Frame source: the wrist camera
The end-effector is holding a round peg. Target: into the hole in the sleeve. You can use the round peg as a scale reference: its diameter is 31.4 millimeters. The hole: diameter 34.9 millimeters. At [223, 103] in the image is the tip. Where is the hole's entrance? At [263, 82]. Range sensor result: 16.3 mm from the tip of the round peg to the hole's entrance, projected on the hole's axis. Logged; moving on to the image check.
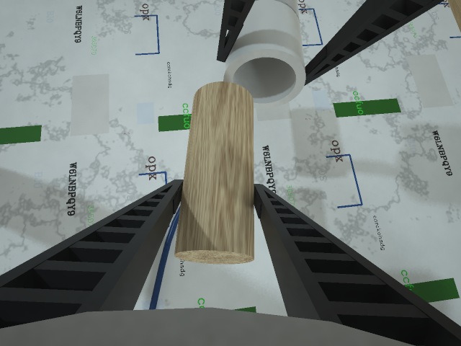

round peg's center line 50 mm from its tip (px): [218, 192]
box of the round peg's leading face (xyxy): [193, 81, 253, 121]
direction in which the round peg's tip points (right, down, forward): [0.04, -0.88, 0.47]
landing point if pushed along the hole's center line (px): [225, 80]
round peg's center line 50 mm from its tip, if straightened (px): [217, 192]

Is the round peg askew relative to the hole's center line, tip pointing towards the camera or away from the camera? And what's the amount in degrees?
0°

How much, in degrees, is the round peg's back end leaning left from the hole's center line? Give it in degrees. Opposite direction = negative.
-1

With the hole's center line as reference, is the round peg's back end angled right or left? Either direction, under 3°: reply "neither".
neither

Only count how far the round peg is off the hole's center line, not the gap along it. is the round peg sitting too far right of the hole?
no
